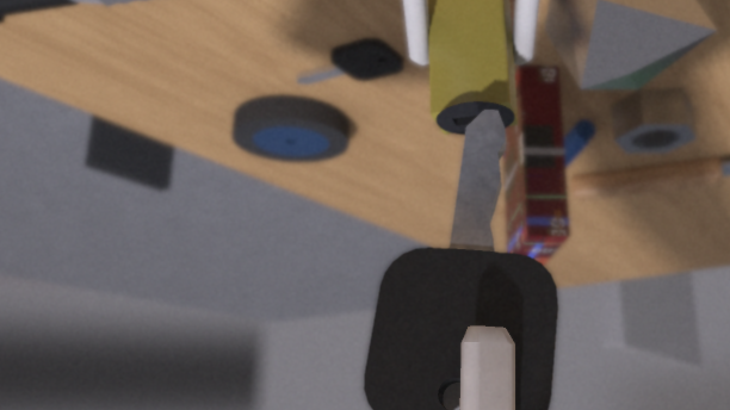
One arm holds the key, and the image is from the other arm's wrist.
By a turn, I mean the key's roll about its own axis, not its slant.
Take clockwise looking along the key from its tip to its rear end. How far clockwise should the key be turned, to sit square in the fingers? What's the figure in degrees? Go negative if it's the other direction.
-30.7
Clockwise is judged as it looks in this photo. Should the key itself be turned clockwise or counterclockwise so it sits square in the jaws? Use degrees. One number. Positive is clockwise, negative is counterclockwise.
30.7
